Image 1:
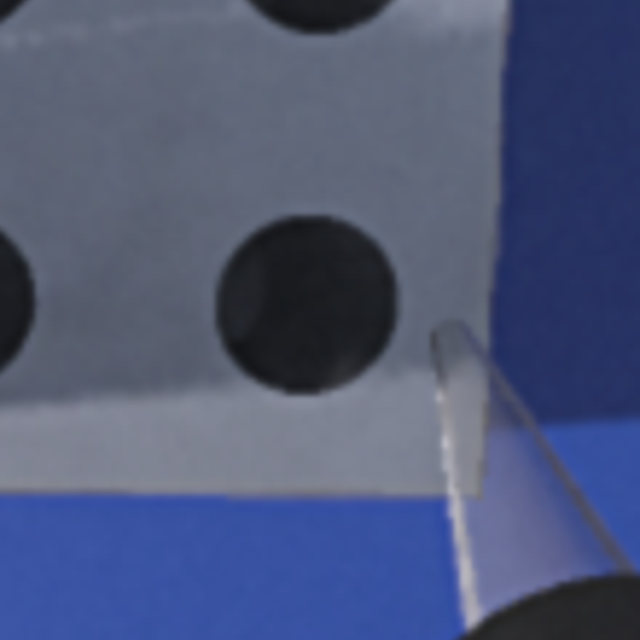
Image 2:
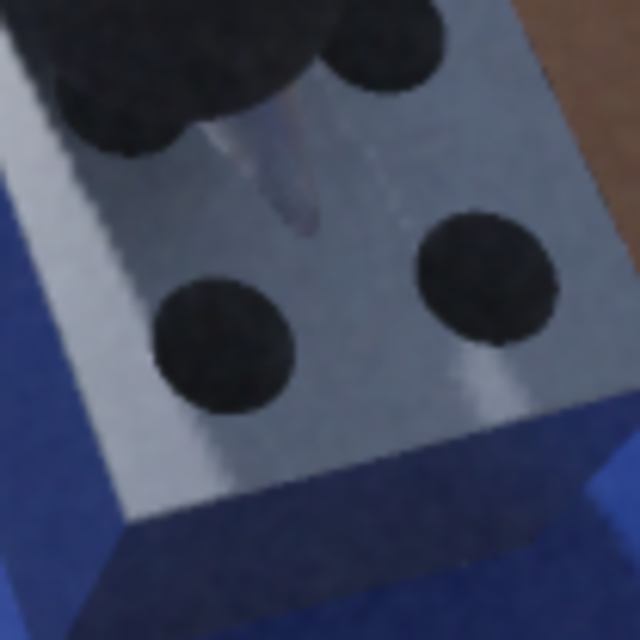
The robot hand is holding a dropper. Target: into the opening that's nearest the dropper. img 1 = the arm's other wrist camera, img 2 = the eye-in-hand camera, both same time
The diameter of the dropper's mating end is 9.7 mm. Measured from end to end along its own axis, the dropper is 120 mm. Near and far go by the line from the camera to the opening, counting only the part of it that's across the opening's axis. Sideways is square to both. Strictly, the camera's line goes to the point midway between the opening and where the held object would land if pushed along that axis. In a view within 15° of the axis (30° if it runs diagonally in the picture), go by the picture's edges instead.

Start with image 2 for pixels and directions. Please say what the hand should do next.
Tilt the dropper's back end 16 deg to the right and 13 deg further from the camera, pivoting on its tip. Move the dropper 0.9 mm to the left and 1.5 mm further from the camera. Then push it straight in.
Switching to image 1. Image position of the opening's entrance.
x=306, y=305
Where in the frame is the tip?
x=450, y=336
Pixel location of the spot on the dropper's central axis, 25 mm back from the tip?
x=534, y=557
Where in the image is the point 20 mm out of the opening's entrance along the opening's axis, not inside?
x=380, y=319
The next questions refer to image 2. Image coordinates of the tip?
x=306, y=224
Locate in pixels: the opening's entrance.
x=222, y=345
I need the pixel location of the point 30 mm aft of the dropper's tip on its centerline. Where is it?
x=227, y=61
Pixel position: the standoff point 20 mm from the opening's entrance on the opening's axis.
x=277, y=245
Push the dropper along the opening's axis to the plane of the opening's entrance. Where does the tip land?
x=225, y=369
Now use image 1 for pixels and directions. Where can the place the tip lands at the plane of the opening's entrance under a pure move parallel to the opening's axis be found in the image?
x=336, y=313
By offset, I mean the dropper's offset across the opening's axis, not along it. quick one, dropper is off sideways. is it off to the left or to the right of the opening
to the right
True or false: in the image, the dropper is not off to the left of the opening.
True
